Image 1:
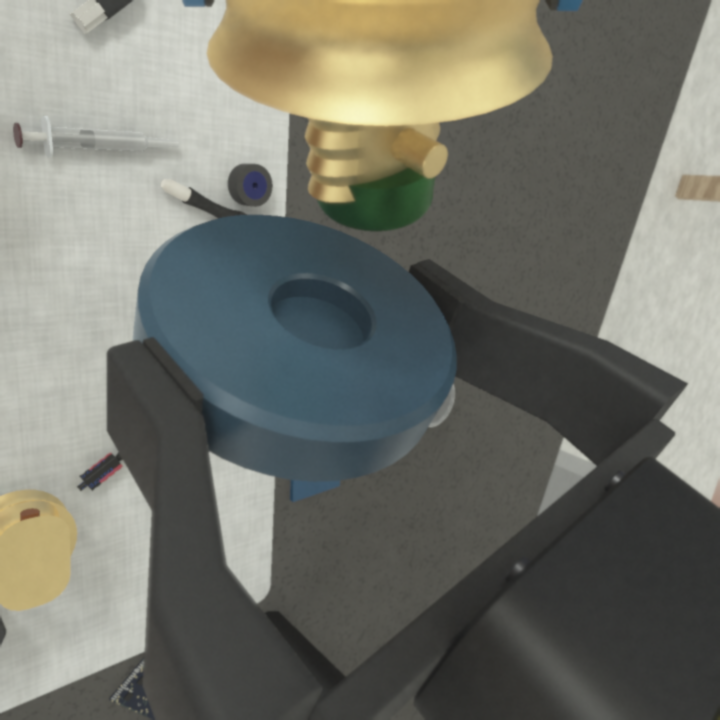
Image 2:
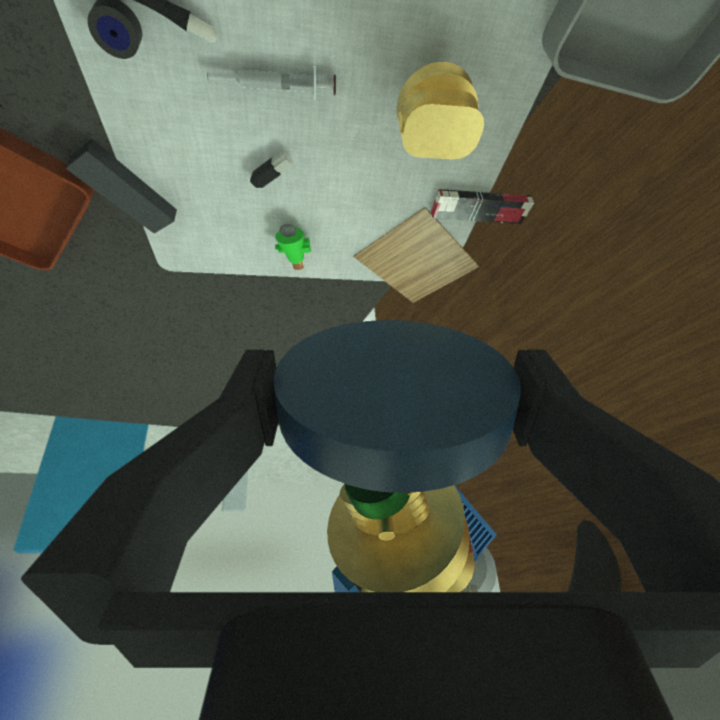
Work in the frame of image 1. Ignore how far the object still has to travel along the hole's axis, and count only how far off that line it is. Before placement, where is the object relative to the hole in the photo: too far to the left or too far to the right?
It's too far to the right.

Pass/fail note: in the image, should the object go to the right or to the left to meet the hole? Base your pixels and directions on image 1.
To the left

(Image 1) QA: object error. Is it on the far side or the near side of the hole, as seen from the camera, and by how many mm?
Far side, 3.9 mm

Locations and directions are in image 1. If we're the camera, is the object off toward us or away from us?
away from us

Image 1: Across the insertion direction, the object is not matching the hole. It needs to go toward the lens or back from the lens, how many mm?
Toward the lens, 3.9 mm.

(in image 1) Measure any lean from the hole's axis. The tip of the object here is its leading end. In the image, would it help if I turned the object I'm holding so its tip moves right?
No

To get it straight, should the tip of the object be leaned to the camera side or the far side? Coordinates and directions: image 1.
Lean it 8° to the camera side.

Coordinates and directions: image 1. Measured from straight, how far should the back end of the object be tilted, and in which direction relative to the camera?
8°, away from the camera

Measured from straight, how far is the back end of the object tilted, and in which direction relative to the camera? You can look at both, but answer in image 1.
8°, toward the camera
